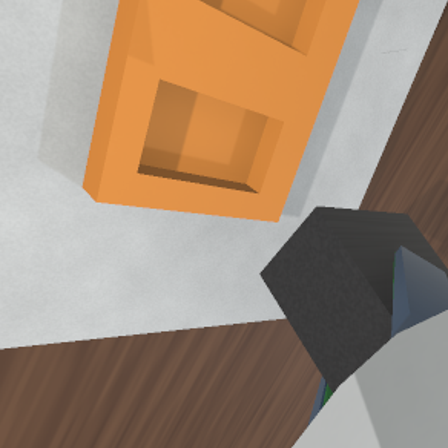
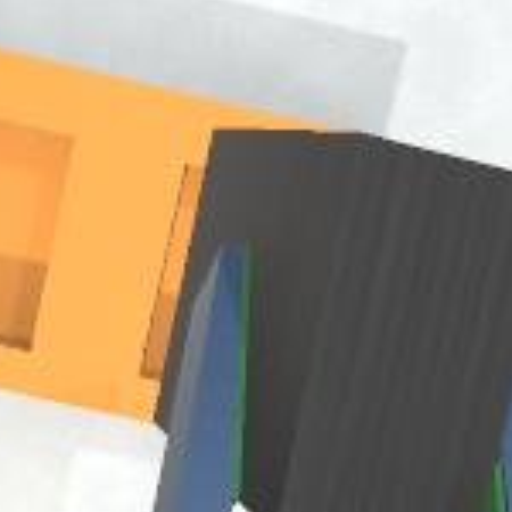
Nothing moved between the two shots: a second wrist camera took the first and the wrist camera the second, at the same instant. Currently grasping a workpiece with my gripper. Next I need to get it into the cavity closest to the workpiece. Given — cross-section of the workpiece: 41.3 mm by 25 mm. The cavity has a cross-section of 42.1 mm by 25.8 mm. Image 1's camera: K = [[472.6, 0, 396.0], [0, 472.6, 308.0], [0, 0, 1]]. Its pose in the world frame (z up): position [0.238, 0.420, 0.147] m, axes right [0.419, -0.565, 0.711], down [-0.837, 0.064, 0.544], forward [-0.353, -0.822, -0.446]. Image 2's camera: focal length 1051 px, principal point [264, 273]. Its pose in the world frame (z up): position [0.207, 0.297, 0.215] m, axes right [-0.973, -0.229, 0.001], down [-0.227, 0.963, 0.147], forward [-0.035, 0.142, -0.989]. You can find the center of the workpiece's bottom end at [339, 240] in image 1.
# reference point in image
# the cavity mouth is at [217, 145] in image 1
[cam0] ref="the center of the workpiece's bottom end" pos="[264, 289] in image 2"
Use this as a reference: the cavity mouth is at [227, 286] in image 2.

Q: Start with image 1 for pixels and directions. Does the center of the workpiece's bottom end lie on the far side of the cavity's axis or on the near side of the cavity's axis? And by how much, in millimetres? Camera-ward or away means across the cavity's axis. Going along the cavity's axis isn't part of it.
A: 10.2 mm to the far side
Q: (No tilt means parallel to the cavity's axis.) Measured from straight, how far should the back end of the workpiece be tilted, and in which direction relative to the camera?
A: 12°, toward the camera
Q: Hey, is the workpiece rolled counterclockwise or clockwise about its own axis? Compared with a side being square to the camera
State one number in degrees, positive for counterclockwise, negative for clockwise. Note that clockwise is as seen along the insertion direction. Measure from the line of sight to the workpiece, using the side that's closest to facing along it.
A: +31
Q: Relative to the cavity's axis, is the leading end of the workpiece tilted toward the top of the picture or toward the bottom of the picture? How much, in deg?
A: 19 degrees up
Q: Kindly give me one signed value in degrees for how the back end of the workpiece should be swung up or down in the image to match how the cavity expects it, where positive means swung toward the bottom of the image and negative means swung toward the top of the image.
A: -19°
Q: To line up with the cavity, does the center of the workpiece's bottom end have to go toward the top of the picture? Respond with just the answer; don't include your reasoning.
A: yes
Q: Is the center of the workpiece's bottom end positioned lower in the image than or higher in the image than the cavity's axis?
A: lower
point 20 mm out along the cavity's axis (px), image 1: [255, 172]
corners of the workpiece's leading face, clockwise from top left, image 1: [316, 205], [407, 213], [355, 265], [259, 273]
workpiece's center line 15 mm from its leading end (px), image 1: [369, 284]
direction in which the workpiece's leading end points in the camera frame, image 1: [-0.55, -0.81, 0.21]
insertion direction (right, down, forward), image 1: [-0.71, -0.54, 0.45]
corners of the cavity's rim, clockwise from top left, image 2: [185, 163], [319, 194], [268, 406], [137, 376]
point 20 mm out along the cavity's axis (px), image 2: [223, 305]
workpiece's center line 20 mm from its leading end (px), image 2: [325, 314]
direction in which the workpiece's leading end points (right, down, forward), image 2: [-0.38, -0.14, 0.91]
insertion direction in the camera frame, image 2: [0.00, -0.15, 0.99]
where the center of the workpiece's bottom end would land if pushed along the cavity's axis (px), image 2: [264, 246]
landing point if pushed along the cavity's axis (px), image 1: [237, 166]
